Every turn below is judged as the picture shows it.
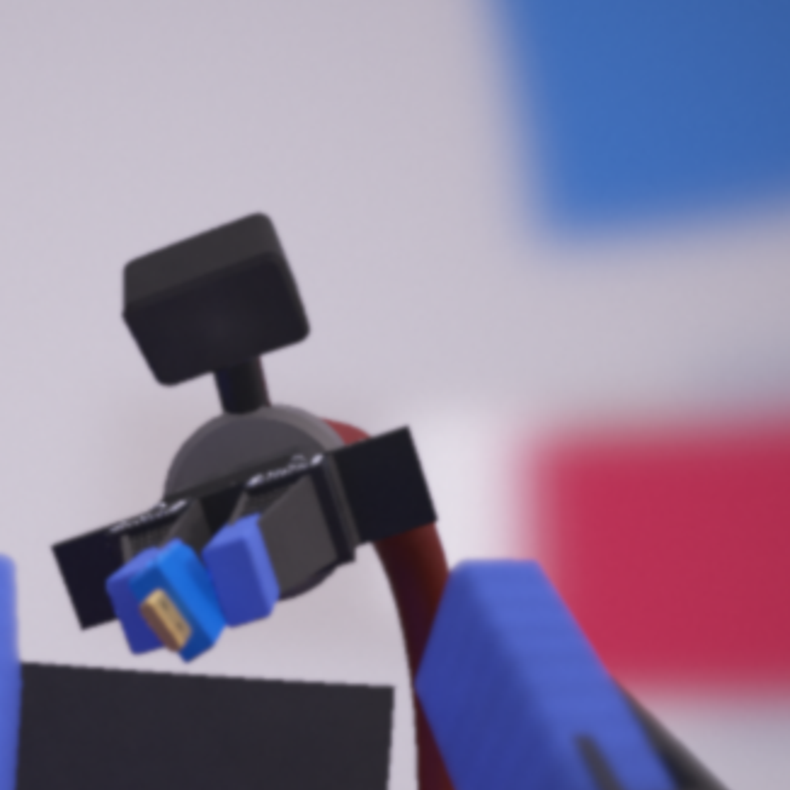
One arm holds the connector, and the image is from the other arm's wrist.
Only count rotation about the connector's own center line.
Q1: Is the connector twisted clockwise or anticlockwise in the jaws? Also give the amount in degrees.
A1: Anticlockwise, 17.1°

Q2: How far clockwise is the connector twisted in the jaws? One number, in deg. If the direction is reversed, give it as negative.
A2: -17.1
